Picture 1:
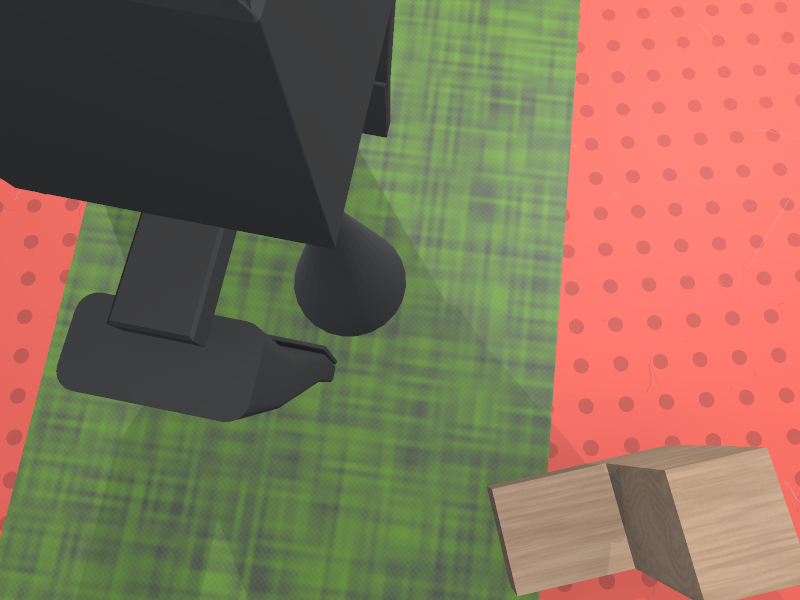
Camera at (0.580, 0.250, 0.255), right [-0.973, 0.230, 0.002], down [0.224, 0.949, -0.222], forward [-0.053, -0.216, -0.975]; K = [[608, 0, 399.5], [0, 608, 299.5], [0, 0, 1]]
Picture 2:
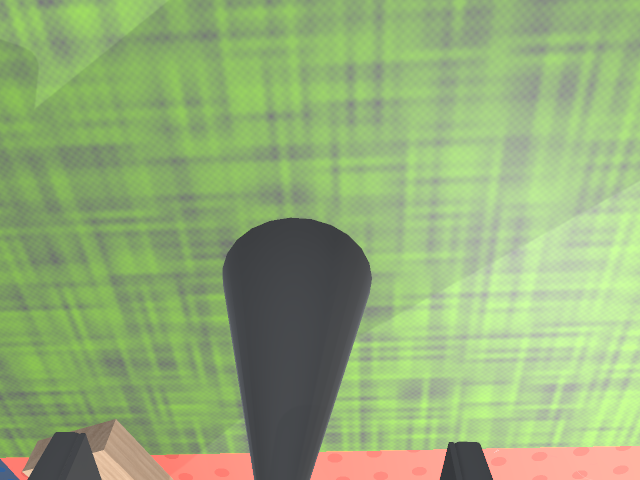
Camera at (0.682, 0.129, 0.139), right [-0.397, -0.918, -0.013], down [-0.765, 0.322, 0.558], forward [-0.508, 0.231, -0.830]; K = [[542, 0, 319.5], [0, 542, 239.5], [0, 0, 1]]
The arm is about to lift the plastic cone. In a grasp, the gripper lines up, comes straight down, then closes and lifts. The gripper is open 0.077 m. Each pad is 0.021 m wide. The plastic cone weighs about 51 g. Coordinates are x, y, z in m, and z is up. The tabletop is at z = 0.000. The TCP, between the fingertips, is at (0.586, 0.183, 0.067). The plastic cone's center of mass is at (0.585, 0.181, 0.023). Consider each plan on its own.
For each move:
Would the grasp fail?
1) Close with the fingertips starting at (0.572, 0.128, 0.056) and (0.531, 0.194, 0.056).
Yes.
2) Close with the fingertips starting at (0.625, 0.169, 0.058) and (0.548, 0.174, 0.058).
No.
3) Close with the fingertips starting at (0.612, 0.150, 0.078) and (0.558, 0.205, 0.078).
No.
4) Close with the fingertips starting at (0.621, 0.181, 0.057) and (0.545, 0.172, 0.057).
No.
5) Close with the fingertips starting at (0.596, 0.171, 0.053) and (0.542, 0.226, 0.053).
No.
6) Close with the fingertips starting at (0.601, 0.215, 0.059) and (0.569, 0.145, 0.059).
No.
